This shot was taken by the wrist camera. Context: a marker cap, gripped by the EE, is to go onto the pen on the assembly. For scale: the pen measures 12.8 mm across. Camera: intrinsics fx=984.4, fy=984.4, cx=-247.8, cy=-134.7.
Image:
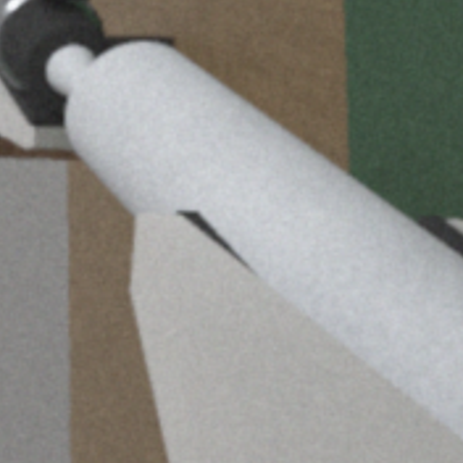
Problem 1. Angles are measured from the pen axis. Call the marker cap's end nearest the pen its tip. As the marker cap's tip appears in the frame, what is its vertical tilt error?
Tip tilted up
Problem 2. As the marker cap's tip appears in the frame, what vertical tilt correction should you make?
Tip tilted down
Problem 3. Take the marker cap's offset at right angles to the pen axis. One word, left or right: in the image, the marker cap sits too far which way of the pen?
right
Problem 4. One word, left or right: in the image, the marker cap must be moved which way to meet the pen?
left
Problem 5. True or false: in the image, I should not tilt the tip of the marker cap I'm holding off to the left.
True
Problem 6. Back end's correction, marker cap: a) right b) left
b
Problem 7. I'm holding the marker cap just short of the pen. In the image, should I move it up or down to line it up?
down
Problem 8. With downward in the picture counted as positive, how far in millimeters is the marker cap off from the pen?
-2 mm
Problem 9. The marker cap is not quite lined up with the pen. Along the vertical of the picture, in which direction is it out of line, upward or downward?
Upward
